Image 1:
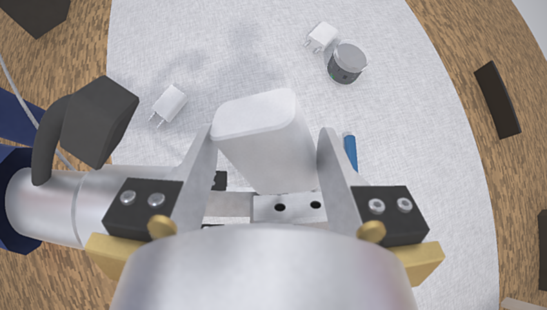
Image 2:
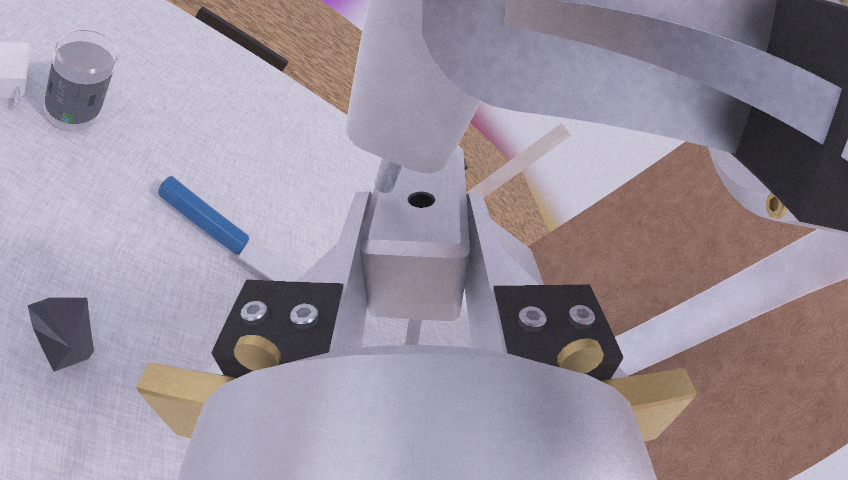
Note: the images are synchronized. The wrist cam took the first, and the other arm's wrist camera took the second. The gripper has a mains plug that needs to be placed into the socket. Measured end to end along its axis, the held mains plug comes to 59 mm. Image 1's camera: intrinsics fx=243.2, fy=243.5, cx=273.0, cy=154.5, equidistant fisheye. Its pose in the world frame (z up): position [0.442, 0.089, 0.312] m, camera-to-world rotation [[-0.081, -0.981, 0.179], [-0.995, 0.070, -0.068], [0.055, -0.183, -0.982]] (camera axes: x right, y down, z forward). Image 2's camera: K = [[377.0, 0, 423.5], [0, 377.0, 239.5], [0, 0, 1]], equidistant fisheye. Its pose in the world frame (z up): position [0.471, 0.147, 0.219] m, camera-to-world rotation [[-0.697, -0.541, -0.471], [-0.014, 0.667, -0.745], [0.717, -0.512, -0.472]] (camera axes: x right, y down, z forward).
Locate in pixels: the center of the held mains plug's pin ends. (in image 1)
(296, 190)
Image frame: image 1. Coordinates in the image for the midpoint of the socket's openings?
(297, 206)
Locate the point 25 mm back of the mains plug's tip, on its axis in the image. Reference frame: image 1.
(281, 165)
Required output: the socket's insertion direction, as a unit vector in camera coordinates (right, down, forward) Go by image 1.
[0.02, 0.82, 0.57]
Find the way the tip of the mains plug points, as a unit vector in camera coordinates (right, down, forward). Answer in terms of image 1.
[0.35, 0.57, 0.74]
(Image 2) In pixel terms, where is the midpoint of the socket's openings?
(423, 176)
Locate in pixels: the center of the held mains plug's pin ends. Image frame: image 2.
(398, 155)
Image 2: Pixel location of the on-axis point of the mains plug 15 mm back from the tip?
(414, 111)
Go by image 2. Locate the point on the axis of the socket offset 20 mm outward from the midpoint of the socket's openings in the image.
(425, 98)
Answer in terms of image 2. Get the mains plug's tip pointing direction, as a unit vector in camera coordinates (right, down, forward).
[-0.26, 0.43, 0.87]
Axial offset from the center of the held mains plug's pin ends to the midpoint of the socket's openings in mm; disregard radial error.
6 mm
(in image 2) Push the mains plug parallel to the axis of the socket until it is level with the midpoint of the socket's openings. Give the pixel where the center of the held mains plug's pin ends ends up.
(399, 175)
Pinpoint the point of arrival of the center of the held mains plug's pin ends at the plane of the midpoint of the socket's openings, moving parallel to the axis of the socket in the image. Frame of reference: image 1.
(296, 198)
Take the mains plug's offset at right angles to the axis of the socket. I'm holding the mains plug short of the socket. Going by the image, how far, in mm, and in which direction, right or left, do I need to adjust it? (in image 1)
1 mm, right
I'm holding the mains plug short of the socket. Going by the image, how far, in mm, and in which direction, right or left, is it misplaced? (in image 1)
1 mm, left
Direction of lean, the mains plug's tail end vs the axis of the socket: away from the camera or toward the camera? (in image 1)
toward
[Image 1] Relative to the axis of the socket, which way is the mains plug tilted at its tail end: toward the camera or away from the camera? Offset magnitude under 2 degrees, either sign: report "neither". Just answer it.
toward
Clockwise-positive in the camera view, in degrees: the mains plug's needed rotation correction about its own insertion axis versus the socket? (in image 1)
-11.9°
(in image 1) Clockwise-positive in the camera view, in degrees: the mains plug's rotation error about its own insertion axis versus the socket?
11.9°
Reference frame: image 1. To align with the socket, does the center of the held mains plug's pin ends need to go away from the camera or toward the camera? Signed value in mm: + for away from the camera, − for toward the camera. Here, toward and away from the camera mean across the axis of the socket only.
-6
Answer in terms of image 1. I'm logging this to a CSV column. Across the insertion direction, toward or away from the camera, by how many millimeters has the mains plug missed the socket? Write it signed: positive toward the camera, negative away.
-6
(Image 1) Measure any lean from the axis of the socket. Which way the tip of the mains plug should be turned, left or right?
It should be turned to the left.
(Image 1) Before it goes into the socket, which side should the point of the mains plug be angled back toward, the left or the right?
It should be angled back toward the left.
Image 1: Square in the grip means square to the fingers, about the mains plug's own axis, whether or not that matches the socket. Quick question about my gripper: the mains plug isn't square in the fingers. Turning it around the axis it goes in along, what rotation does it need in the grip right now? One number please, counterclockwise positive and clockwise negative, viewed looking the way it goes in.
4.8°
